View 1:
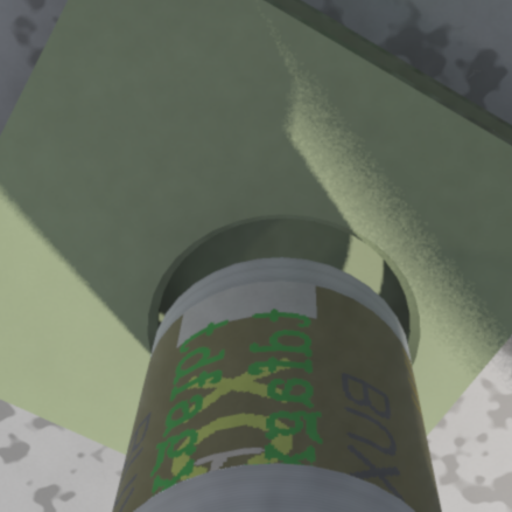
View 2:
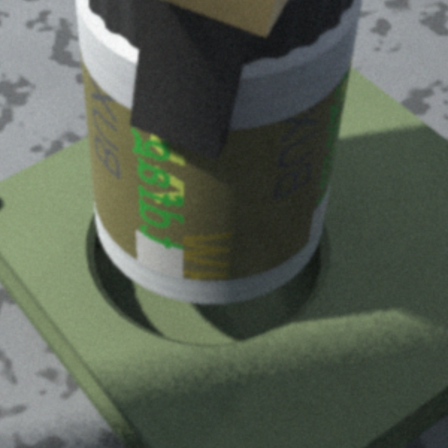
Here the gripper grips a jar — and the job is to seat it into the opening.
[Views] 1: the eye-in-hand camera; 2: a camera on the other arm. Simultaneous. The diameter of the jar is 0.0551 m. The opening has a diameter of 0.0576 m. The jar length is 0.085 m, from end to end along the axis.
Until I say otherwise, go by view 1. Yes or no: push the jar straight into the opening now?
Yes. It's lined up and straight, so slide it straight in.
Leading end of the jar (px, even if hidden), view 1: x=280, y=363
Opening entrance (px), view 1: x=283, y=335
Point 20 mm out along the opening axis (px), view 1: x=283, y=394
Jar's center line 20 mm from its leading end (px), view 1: x=279, y=428
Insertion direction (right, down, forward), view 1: [0.00, -0.40, 0.92]
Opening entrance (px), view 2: x=206, y=242
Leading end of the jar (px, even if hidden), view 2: x=207, y=216
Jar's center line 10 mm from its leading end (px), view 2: x=209, y=189
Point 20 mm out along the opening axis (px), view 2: x=209, y=191
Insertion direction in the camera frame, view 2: [0.05, 0.66, 0.75]
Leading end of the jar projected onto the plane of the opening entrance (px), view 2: x=206, y=240
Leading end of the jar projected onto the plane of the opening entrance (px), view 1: x=281, y=336
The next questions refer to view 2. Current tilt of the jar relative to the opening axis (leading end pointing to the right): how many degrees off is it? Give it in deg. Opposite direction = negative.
0
